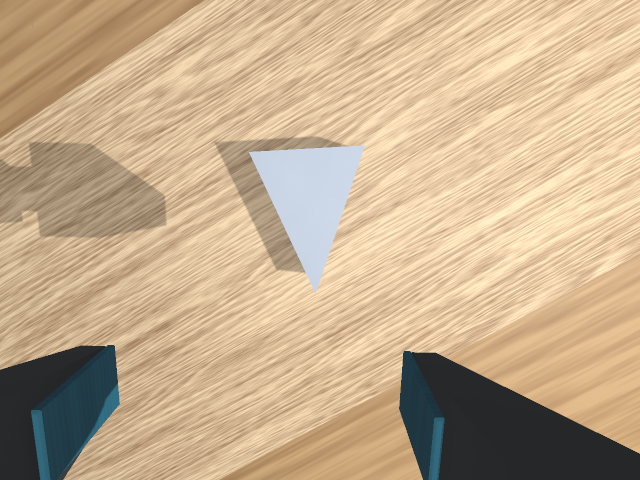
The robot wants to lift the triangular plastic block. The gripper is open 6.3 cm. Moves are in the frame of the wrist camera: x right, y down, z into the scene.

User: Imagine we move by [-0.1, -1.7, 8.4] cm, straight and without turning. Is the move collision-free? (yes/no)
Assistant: yes
